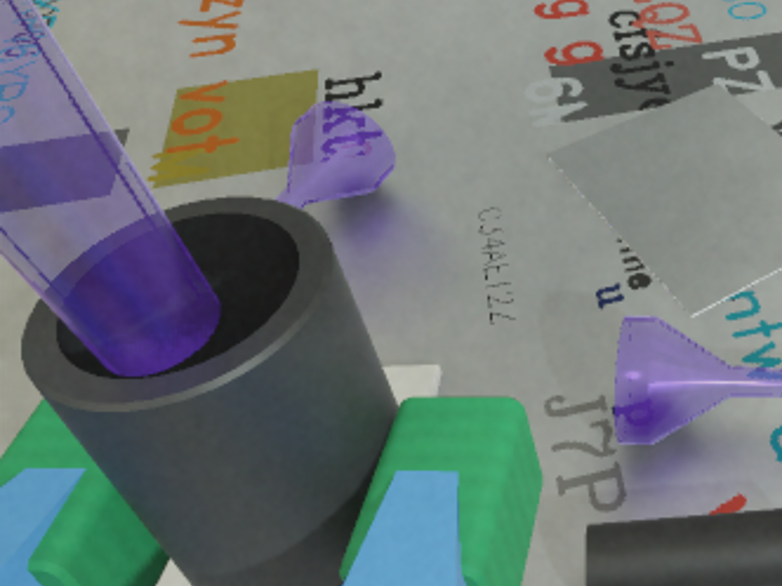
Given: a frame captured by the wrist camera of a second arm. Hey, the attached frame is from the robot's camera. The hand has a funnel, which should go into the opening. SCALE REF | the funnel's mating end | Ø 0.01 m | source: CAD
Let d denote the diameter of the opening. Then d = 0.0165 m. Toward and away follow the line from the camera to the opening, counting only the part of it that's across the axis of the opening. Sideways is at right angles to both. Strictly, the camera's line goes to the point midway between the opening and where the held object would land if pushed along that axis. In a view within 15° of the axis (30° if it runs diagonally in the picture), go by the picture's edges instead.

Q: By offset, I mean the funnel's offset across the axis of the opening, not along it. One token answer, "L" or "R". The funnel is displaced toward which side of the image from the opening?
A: L
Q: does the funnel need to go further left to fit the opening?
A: no
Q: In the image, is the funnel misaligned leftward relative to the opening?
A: Yes
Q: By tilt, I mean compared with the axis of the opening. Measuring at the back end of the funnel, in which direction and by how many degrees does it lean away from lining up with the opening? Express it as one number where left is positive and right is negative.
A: +4°
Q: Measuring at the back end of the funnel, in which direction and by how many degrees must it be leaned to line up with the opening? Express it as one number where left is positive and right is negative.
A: -4°
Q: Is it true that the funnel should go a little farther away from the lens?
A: Yes
